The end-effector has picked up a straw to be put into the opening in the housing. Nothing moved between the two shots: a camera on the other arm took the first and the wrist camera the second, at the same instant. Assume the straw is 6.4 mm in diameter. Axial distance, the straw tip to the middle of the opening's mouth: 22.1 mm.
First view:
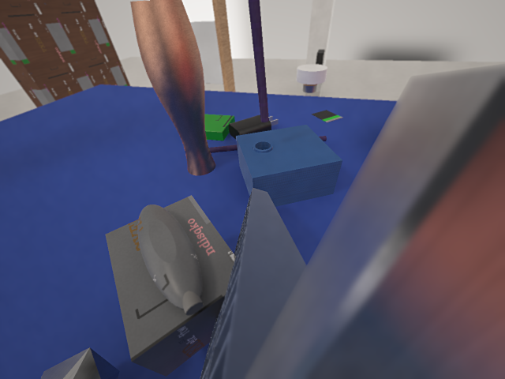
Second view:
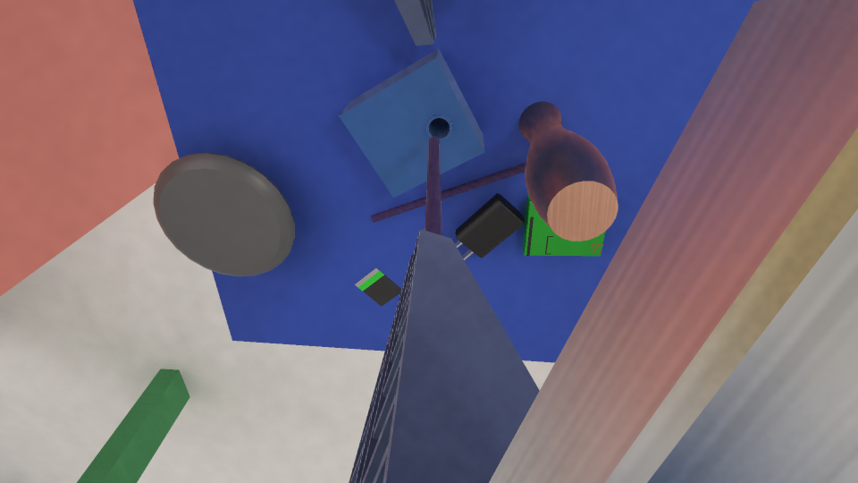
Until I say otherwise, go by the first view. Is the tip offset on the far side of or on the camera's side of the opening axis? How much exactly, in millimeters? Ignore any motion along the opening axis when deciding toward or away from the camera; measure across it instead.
0 mm

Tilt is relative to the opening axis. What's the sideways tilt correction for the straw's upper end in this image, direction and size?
Right, 4.0°

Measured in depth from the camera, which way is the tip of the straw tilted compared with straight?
Away from the camera

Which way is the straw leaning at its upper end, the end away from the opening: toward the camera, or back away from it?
Toward the camera

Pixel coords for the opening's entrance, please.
(262, 145)

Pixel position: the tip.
(265, 120)

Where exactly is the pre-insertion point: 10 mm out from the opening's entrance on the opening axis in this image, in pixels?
(262, 134)

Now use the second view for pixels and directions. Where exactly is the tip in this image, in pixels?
(434, 141)

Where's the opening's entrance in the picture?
(439, 128)

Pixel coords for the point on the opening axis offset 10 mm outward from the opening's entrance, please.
(438, 133)

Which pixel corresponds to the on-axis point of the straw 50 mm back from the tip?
(433, 168)

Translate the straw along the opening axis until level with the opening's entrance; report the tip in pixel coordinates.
(436, 129)

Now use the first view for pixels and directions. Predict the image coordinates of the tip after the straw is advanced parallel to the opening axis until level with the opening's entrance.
(265, 145)

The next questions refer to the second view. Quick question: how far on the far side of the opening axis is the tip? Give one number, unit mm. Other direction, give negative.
1
